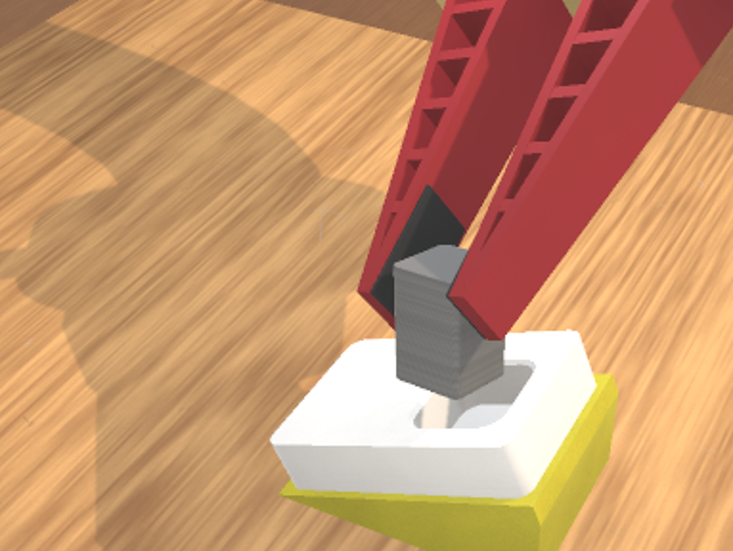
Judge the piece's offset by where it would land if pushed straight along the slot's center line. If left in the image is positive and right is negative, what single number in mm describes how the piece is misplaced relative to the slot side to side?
+3 mm
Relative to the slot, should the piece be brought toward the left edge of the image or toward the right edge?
It should be brought toward the right edge.
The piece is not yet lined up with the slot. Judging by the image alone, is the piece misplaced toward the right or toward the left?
Toward the left
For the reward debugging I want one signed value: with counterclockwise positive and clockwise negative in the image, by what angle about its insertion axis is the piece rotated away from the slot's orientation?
-9.7°
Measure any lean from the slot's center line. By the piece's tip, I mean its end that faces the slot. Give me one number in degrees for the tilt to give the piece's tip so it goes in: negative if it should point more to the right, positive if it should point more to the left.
-21.1°
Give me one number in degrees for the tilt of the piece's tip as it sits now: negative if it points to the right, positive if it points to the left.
+21.1°
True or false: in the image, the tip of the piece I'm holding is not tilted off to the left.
False
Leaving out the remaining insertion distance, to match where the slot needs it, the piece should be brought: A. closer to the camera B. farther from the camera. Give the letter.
B
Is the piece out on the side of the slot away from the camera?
No
